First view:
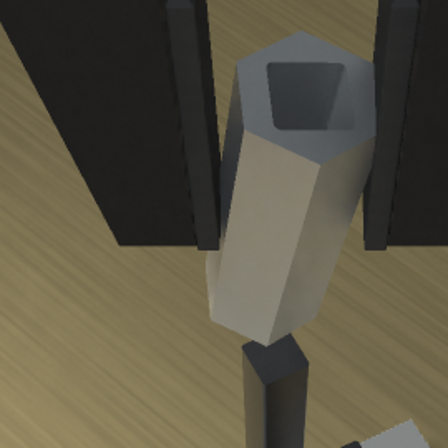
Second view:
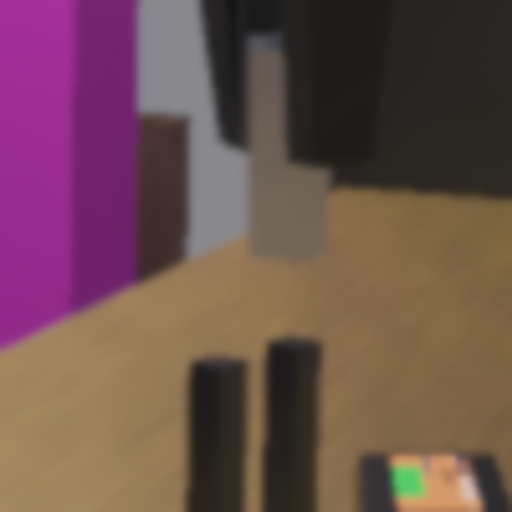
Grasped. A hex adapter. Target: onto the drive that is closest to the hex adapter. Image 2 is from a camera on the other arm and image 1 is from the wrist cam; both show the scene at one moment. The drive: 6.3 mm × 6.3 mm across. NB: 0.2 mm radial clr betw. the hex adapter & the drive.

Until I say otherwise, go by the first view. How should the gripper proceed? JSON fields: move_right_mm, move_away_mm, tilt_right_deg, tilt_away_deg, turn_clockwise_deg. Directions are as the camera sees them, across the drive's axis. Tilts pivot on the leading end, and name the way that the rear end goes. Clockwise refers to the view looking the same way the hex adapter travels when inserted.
{"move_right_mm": 1.7, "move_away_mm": 0.7, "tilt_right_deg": -8, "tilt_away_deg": 5, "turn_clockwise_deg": -21}
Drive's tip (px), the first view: [275, 355]
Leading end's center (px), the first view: [260, 292]
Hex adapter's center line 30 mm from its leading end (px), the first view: [306, 112]
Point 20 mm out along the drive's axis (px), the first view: [276, 253]
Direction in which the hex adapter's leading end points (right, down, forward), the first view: [-0.14, 0.34, 0.93]
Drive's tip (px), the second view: [294, 341]
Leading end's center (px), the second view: [287, 249]
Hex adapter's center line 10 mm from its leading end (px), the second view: [288, 186]
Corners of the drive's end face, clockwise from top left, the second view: [264, 341], [289, 335], [323, 341], [298, 347]
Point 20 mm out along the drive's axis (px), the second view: [298, 211]
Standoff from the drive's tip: 13.9 mm
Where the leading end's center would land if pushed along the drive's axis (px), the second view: [284, 339]
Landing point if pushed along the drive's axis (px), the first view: [261, 359]
